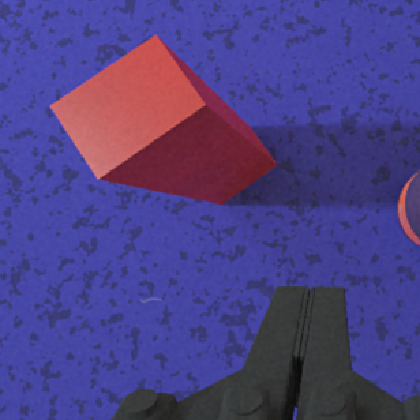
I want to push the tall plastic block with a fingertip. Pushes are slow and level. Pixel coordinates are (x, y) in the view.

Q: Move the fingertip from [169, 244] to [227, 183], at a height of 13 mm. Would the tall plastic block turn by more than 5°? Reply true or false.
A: true
